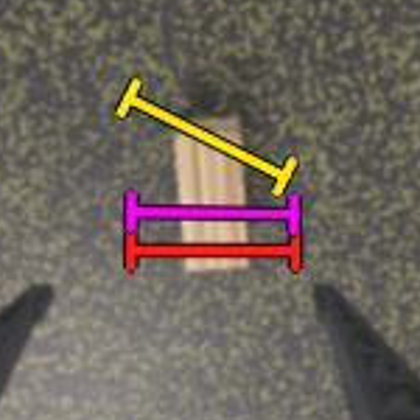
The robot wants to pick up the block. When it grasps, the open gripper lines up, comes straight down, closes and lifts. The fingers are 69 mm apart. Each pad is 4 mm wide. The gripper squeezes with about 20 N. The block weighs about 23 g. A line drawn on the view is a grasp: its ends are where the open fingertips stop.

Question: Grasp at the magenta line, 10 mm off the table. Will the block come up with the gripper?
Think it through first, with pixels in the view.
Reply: Open fingertips: (131, 211) and (294, 214)
Way in: clear.
The fingers overlap it by 18 mm from their tips.
Width at the pads: 24 mm
Once gripped, the pads press on it about 5° from head-on.
Weight: about 23 g
Center of mass: (212, 192), 10 mm horizontally from the middle of where it's gripped
The pads can hold that.
Answer: Yes.
